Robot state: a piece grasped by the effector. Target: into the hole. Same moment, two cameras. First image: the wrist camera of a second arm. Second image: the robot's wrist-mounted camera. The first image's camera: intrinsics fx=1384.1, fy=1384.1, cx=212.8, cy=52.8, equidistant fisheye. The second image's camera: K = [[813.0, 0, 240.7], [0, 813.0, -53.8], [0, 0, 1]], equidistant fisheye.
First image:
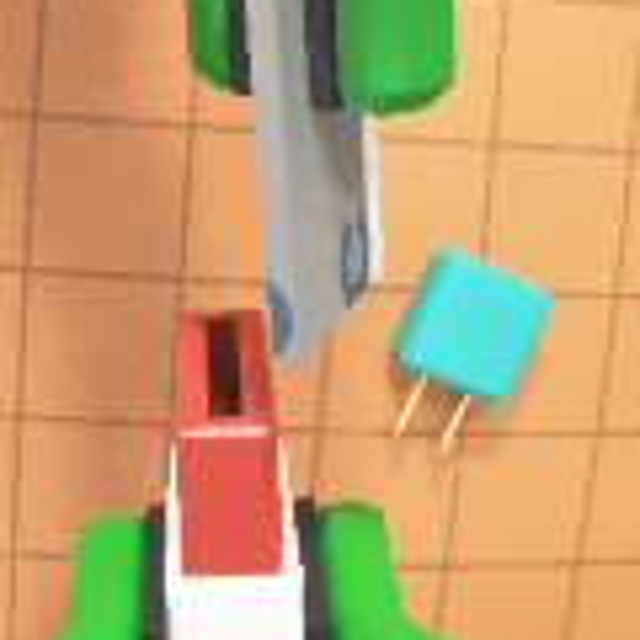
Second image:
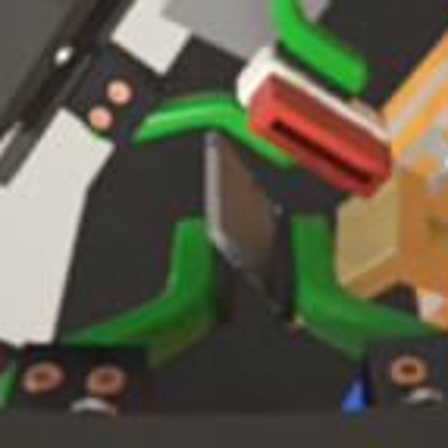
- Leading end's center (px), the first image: [332, 316]
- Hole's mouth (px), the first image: [223, 363]
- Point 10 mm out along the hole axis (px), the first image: [218, 259]
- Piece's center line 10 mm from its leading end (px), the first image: [325, 196]
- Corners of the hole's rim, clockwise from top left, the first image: [205, 319], [236, 317], [244, 416], [207, 418]
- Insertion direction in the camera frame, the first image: [0.05, 0.99, 0.15]
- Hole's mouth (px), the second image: [322, 153]
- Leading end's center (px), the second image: [246, 178]
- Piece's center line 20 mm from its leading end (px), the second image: [252, 239]
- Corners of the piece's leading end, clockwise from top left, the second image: [206, 135], [216, 129], [285, 218], [275, 223]
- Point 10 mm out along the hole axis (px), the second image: [327, 179]
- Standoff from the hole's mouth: 8.3 mm
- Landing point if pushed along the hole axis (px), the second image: [246, 156]
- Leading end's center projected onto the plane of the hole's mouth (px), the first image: [334, 409]
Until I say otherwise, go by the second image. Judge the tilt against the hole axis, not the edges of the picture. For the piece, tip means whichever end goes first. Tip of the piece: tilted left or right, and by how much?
Left by 2°
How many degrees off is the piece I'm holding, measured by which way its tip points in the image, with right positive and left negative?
-2°
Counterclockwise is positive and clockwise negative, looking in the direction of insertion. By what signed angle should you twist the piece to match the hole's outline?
+22°
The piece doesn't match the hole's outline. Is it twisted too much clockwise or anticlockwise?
clockwise
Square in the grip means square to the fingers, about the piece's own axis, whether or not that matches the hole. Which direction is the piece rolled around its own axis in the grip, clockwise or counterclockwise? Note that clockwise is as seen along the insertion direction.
Counterclockwise
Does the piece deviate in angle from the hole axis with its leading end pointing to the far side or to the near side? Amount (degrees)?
0°
